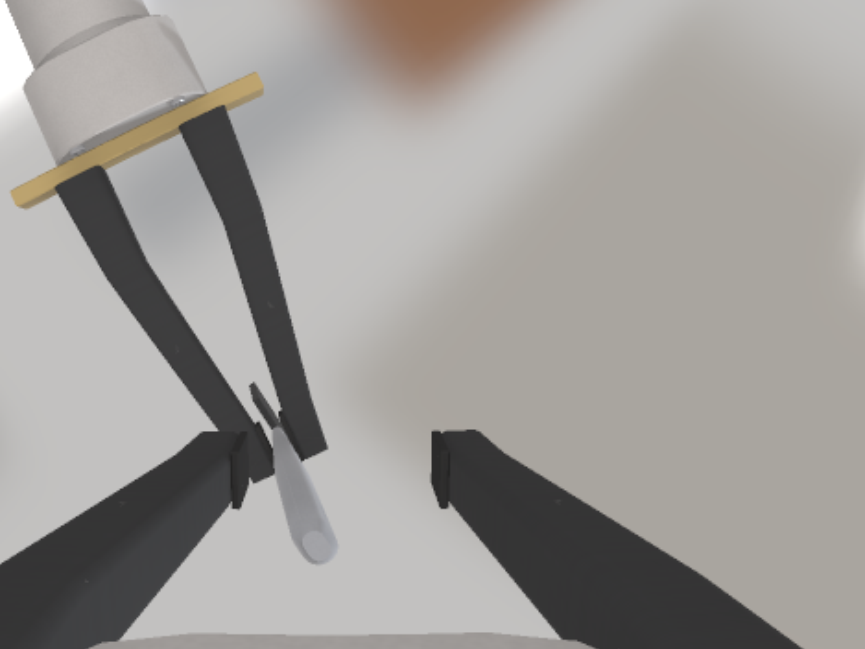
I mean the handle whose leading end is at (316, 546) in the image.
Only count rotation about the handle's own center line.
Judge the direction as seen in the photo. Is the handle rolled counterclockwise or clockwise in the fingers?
counterclockwise
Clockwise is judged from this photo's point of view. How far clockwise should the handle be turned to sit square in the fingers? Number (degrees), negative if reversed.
7.3
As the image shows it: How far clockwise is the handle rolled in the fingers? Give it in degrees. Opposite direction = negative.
-7.3
